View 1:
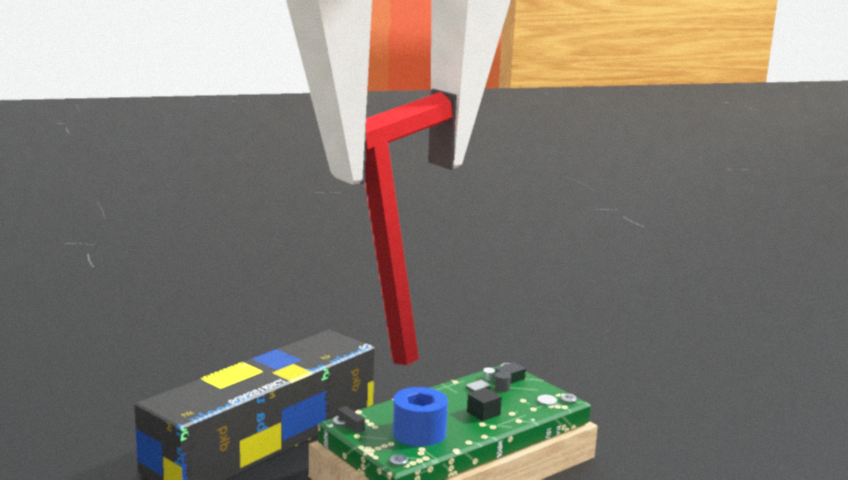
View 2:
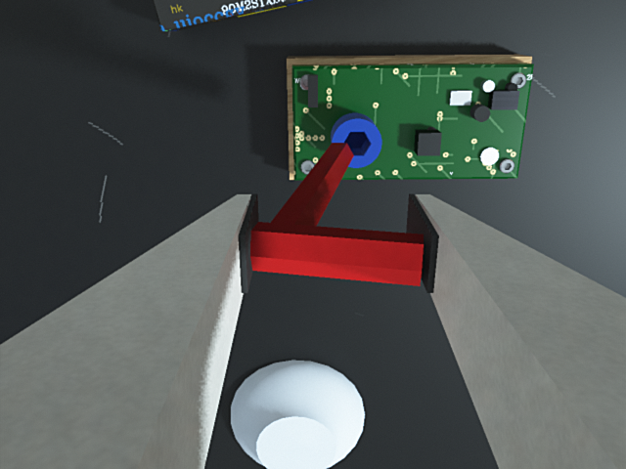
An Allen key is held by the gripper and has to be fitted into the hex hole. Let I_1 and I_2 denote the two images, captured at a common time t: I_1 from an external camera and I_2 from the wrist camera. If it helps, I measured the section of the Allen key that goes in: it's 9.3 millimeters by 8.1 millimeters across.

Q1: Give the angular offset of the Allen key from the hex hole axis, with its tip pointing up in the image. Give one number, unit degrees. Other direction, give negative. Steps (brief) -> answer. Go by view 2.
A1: Tip at (339, 154)
50 mm back along its center line: (307, 205)
If it were straight, that would be at (350, 207)
The difference has a component of 0.4 px up in the image
At about 4.08 px/mm, that's 0.4 / 4.08 = 0.1 mm
Its back end leans asin(0.1 / 50) = 0° that way
So: 0

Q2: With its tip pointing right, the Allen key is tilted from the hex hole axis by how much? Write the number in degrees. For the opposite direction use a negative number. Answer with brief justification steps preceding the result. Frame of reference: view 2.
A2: Tip at (339, 154)
50 mm back along its center line: (307, 205)
If it were straight, that would be at (350, 207)
The difference has a component of 43.6 px left
At about 4.33 px/mm, that's 43.6 / 4.33 = 10.1 mm
Its back end leans asin(10.1 / 50) = 12° that way, so its tip points right
So: 12

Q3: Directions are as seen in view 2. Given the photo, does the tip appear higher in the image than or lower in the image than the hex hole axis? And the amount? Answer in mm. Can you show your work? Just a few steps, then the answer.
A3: Tip at (339, 154), hex hole at (356, 143)
Gap along the axis ≈ 15.8 mm
Pushed straight in, it lands at (337, 143)
Its miss has a component of 0.1 px down in the image
Scale that way ≈ 2.83 px/mm
Offset = 0.1 / 2.83 = 0.0 mm
So: 0.0 mm

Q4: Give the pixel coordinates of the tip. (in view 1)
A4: (405, 359)

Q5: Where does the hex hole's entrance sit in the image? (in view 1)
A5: (420, 399)

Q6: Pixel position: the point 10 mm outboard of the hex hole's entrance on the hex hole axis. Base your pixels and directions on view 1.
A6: (421, 370)

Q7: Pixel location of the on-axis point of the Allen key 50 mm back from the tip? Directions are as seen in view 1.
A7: (383, 213)

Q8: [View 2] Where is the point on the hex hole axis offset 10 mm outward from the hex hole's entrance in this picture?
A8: (359, 150)

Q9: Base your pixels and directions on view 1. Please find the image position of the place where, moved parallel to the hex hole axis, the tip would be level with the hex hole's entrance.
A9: (403, 404)

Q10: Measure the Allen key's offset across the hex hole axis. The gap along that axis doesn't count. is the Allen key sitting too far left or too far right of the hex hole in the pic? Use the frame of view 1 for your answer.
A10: too far left

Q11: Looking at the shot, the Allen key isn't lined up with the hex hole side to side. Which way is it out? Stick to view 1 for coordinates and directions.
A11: Left
